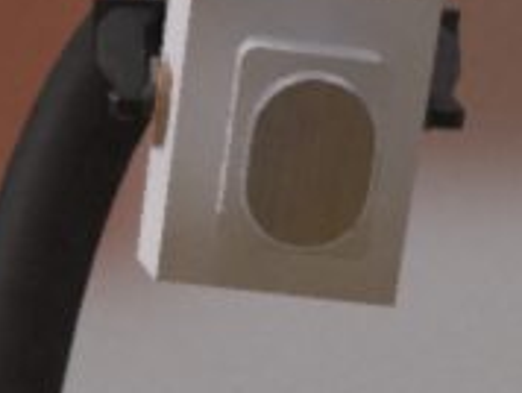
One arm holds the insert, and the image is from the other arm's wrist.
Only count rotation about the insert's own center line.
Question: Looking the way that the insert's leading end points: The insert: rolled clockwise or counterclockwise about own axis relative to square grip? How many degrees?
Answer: 6 deg counterclockwise

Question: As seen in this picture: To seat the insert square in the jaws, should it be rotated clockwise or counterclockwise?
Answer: Counterclockwise
